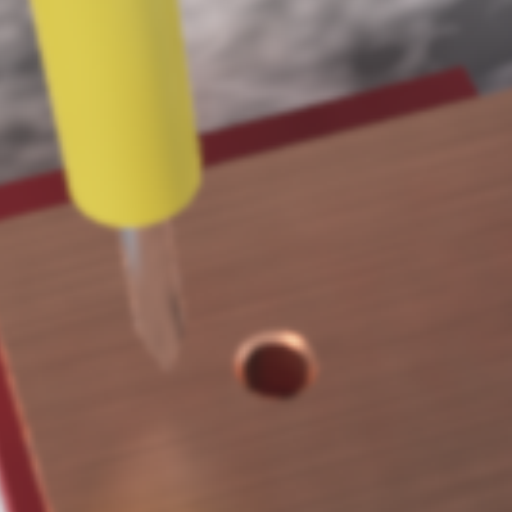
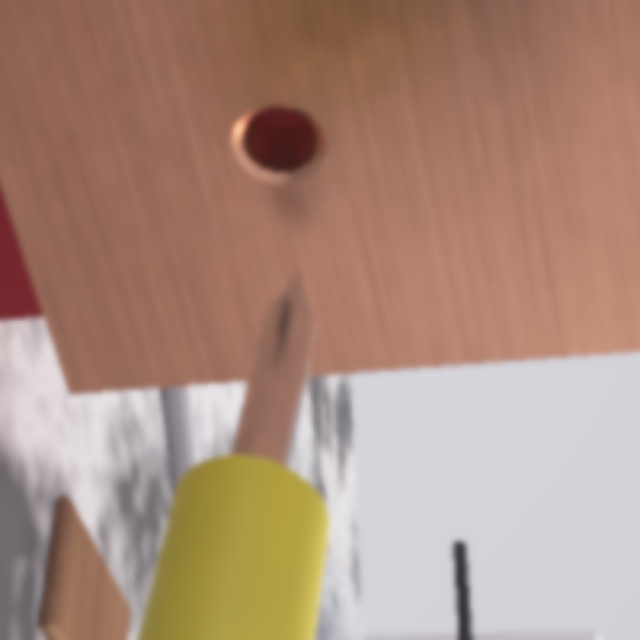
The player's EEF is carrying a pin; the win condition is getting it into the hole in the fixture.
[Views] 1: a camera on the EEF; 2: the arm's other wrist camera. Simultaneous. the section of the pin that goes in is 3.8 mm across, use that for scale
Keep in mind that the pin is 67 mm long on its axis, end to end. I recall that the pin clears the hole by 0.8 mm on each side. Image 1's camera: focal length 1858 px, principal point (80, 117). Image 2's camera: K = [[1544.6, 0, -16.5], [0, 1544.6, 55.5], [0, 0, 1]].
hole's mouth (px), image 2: (279, 144)
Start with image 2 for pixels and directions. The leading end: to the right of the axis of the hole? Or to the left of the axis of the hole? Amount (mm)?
right, 2.6 mm
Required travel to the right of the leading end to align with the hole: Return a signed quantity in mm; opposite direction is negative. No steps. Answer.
-2.6
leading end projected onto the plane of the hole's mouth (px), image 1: (169, 392)
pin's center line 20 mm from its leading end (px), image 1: (140, 204)
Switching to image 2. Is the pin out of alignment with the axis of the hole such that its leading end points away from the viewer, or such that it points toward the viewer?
toward
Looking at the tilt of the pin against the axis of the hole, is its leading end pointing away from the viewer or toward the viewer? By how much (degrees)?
toward, 4 degrees
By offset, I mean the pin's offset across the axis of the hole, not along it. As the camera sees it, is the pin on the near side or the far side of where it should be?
the far side
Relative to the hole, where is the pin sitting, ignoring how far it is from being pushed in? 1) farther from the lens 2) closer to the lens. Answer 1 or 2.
1
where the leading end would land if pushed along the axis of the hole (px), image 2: (301, 248)
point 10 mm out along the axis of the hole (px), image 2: (266, 220)
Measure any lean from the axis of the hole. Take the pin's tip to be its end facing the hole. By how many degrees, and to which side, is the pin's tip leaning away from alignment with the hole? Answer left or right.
3 degrees, right
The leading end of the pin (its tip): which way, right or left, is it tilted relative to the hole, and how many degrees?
Right, 3°
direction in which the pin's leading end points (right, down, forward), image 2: [0.29, -0.50, 0.81]
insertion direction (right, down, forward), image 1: [0.07, 0.65, 0.75]
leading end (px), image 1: (168, 369)
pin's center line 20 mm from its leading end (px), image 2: (258, 475)
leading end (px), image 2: (298, 274)
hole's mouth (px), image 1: (275, 365)
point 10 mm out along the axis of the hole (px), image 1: (276, 294)
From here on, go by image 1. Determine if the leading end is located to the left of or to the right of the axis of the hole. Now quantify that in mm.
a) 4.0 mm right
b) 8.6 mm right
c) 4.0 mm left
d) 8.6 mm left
d
